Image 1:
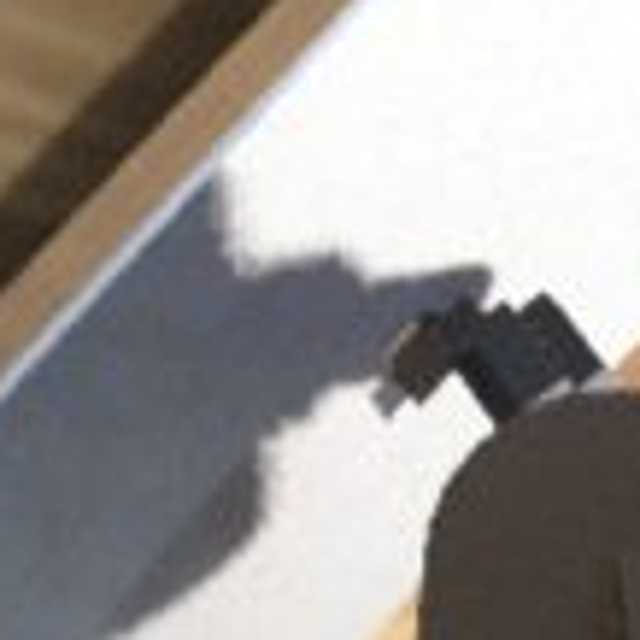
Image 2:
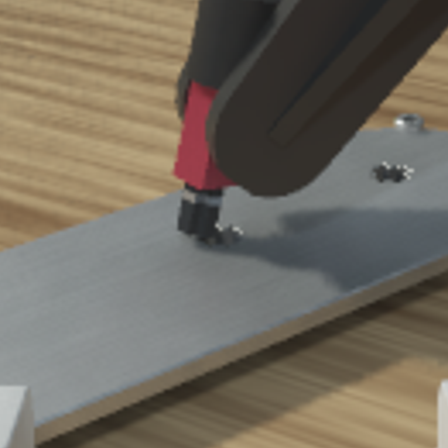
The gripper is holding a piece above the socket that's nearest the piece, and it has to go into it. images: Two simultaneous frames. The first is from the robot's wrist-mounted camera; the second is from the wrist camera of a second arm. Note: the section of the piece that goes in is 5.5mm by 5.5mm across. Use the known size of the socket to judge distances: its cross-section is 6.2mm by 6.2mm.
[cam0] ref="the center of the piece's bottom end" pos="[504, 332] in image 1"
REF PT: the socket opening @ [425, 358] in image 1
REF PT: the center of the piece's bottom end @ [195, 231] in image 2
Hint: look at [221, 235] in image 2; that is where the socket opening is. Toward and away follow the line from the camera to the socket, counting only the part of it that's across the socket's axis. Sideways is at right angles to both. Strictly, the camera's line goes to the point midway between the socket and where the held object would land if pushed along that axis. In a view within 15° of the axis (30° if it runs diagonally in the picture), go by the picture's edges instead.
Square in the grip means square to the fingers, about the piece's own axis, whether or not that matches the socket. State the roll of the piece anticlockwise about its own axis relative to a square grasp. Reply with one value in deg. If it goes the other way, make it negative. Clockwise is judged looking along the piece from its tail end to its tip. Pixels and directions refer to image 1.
28
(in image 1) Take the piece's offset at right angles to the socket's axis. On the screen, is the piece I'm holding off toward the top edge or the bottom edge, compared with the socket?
top
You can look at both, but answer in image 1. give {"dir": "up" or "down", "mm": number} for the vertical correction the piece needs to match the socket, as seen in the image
{"dir": "down", "mm": 3.1}
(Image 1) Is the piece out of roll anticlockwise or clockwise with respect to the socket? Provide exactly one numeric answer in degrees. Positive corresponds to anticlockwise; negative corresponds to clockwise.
7
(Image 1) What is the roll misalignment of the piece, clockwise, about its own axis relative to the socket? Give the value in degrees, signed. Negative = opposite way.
-7
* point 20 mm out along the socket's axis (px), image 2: [217, 107]
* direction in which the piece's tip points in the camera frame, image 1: [-0.47, -0.68, 0.56]
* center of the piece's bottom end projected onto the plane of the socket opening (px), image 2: [195, 239]
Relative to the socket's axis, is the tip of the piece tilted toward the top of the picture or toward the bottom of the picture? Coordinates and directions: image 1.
up
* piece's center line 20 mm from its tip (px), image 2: [222, 97]
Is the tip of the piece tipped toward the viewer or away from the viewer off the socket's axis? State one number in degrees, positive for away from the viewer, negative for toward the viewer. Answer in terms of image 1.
4
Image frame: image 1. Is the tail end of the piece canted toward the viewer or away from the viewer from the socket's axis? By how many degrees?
4° toward
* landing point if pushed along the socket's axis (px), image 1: [483, 316]
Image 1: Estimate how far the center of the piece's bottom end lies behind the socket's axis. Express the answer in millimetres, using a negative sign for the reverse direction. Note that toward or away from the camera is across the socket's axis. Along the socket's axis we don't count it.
2.1
